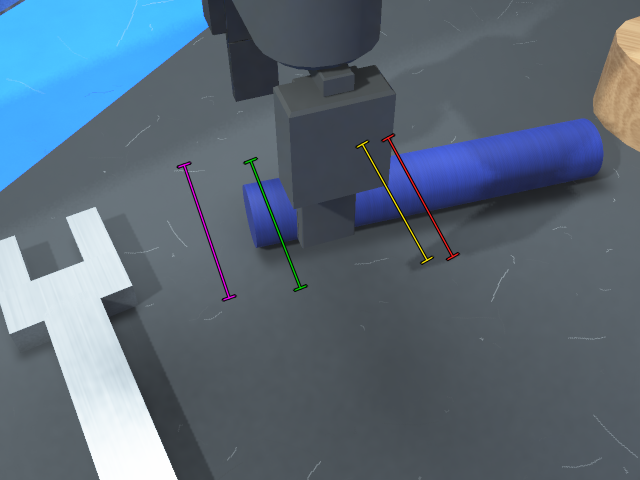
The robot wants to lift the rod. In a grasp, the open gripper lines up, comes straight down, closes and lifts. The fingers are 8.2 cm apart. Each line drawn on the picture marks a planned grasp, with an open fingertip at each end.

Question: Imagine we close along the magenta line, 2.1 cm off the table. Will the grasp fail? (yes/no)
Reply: yes
